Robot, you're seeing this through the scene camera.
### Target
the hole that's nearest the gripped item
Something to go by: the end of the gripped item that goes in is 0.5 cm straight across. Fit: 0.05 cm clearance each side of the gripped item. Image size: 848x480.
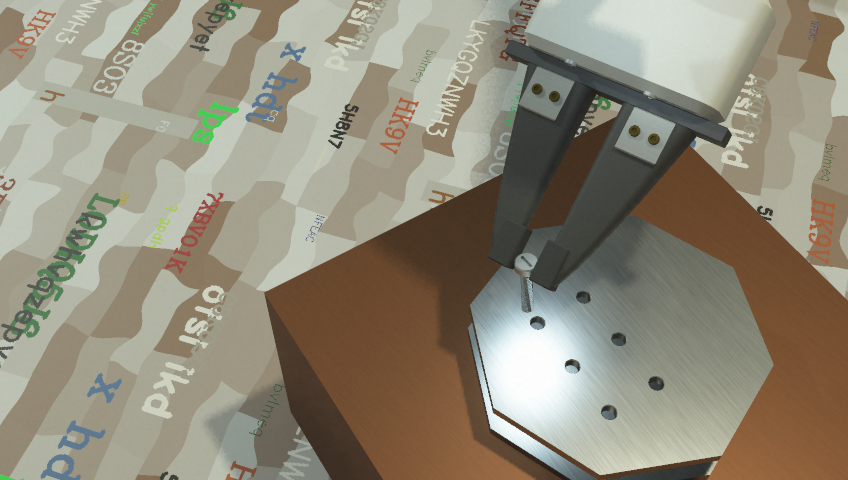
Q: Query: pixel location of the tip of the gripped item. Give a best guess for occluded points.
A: x=527, y=308
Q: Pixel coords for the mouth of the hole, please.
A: x=537, y=322
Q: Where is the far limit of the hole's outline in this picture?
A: x=538, y=316
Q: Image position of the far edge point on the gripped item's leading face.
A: x=528, y=303
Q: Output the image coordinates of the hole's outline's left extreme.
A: x=530, y=321
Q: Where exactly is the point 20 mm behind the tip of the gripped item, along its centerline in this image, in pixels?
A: x=526, y=278
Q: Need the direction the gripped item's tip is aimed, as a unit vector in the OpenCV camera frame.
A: [0.09, 0.64, 0.76]
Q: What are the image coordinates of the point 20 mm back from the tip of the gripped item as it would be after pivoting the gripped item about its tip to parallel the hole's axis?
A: x=532, y=281
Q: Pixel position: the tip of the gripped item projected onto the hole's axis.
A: x=540, y=310
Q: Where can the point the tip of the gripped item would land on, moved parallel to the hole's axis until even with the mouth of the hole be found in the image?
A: x=525, y=321
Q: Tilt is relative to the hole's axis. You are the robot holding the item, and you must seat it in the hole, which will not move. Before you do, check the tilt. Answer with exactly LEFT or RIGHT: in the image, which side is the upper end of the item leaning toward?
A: LEFT
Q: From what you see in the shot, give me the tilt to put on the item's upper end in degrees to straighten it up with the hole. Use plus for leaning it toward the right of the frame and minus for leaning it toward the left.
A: 7°
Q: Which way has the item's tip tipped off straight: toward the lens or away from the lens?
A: Toward the lens, by 4°.
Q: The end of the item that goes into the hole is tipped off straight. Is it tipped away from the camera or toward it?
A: toward
